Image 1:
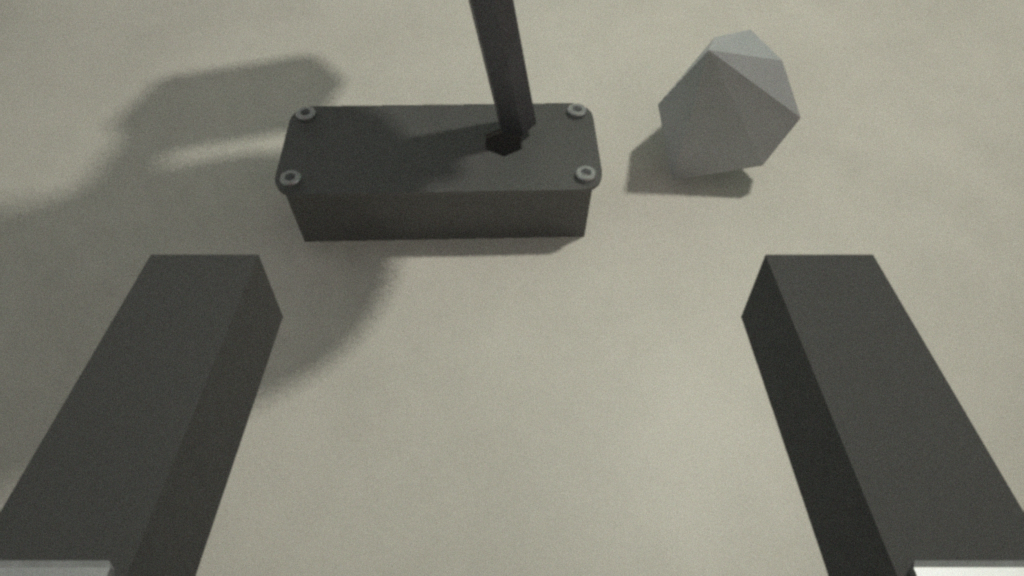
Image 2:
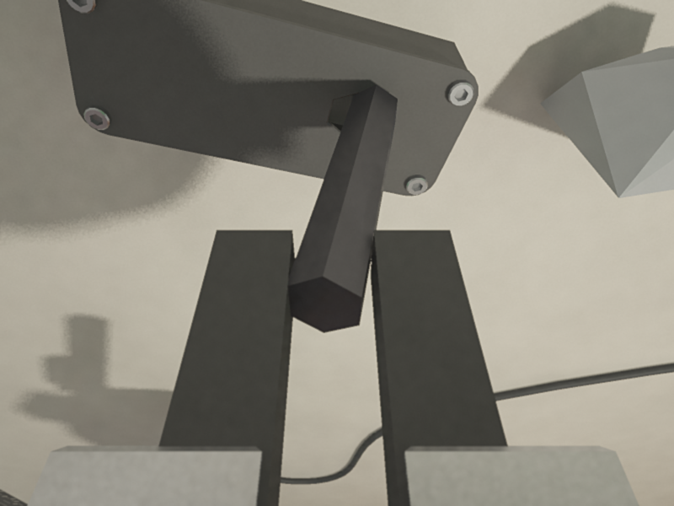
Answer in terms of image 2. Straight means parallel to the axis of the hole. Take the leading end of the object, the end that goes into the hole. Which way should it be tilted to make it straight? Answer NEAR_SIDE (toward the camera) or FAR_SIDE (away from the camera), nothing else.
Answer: NEAR_SIDE
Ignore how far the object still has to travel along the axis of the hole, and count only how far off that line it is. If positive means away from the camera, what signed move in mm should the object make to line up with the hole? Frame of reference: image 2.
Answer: +3 mm
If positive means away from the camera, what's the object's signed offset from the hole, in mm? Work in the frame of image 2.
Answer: -3 mm
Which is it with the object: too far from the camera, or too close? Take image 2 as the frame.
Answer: Too close to the camera, 3 mm.
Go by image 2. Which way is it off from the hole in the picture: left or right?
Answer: Right
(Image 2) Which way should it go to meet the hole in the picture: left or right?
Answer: Left
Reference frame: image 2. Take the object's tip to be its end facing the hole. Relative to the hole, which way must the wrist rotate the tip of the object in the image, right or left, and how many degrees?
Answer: Left, 9.9 degrees
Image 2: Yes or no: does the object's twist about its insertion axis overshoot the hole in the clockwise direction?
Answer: No
